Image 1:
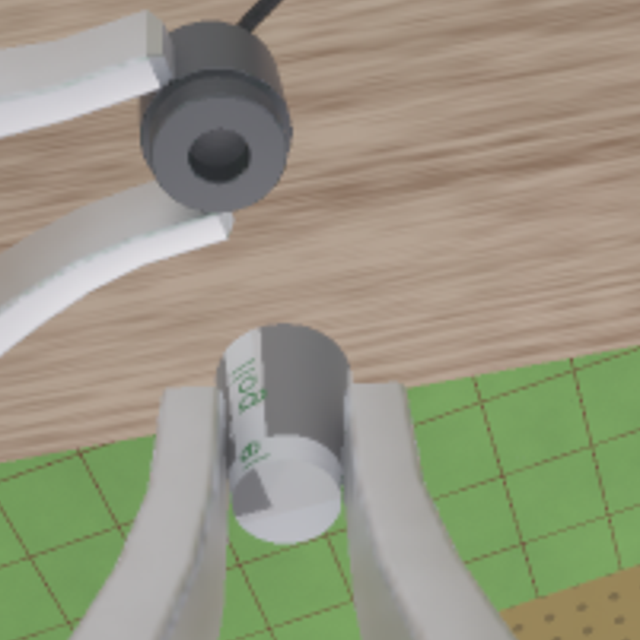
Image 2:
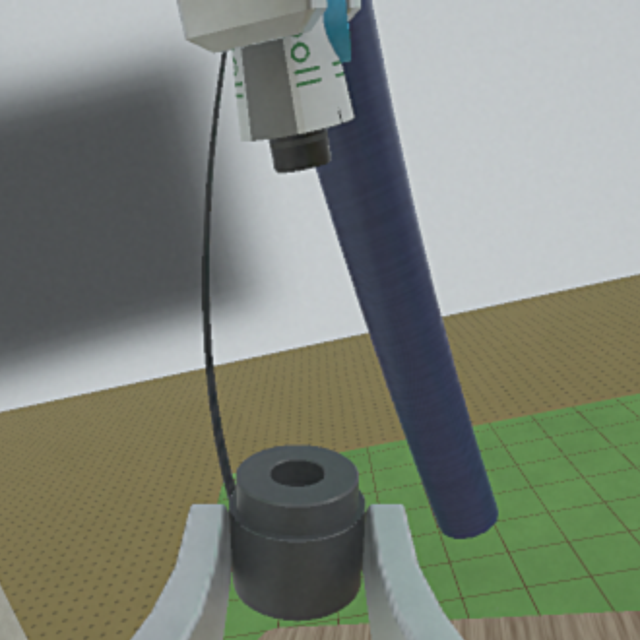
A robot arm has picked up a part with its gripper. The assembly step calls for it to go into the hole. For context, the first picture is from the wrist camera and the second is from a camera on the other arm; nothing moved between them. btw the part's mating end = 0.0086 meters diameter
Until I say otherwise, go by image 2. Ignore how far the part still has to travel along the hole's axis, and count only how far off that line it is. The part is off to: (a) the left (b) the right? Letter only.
b

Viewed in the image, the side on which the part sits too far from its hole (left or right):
Right
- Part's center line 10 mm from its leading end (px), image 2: (290, 90)
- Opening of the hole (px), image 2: (297, 471)
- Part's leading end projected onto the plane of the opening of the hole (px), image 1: (245, 153)
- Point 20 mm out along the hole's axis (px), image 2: (297, 367)
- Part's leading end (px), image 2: (302, 166)
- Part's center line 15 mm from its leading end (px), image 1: (284, 430)
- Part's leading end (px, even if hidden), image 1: (283, 358)
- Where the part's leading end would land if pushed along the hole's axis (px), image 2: (301, 461)

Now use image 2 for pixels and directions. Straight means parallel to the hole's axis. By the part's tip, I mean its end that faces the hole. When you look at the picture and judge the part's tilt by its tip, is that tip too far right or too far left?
The tip is too far right.

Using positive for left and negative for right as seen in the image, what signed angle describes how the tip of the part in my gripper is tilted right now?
-10°
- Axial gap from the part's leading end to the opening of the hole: 50.1 mm
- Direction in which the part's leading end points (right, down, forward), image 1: [-0.01, -0.52, 0.85]
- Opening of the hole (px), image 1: (219, 157)

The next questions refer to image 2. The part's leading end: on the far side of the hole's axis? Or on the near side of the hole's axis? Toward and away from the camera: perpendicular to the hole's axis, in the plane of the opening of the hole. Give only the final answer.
Far side

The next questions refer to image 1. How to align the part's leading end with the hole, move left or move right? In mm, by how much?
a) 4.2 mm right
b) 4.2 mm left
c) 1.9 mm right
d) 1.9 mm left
b

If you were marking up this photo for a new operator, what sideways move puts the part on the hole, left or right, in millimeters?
Left, 4.2 mm

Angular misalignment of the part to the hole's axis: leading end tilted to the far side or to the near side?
Far side

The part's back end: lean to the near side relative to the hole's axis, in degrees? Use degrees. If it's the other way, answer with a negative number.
10
